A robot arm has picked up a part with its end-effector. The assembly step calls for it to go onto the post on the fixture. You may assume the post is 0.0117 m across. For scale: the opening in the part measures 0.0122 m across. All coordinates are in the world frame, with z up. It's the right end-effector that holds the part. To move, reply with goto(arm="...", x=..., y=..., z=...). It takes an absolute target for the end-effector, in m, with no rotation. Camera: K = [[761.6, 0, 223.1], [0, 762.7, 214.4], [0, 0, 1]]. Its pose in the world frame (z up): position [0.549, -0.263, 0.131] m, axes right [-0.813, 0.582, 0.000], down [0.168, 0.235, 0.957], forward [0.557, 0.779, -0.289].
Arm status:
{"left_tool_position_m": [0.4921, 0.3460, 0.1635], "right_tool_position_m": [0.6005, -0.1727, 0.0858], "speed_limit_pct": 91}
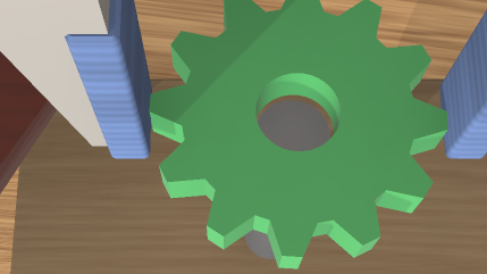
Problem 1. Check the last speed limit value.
91%
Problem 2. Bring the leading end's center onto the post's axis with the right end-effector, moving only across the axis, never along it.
goto(arm="right", x=0.6006, y=-0.1727, z=0.0856)
